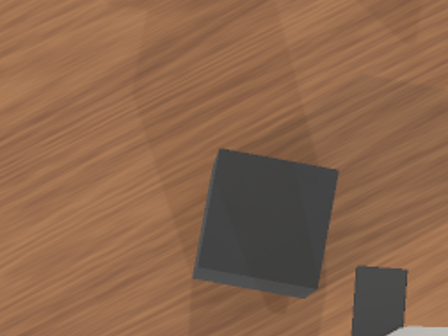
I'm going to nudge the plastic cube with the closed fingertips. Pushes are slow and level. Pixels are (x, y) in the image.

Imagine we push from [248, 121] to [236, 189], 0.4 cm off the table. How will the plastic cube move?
It slides, and turns counterclockwise by about 20° (seen from above).
